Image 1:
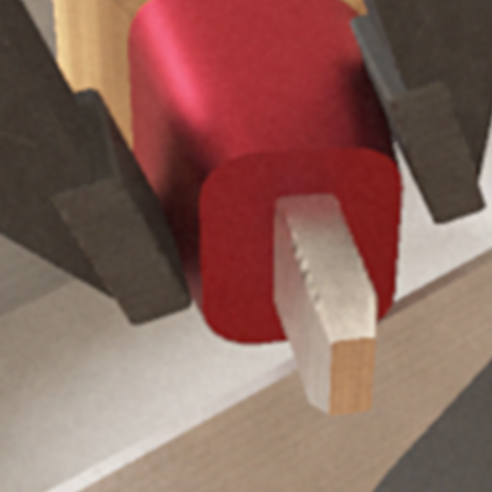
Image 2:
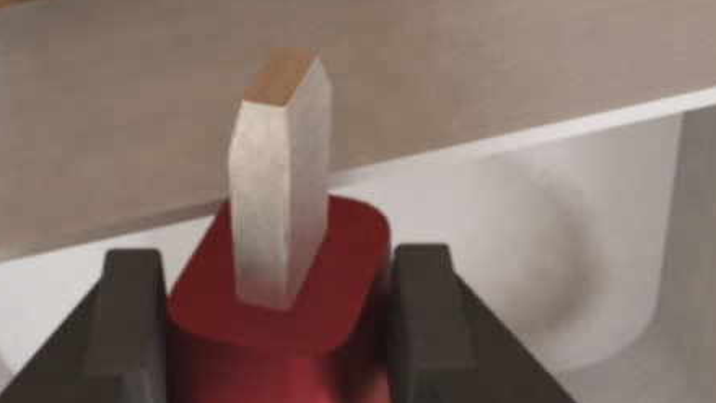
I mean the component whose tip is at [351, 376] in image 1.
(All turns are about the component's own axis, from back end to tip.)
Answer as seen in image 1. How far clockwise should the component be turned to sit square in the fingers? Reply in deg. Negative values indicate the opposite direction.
-19

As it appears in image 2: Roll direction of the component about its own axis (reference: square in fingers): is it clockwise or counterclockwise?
Clockwise

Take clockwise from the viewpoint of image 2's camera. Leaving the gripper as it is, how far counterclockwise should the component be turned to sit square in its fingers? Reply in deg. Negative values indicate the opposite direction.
+19

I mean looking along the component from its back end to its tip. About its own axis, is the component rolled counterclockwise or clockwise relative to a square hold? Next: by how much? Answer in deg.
19° counterclockwise
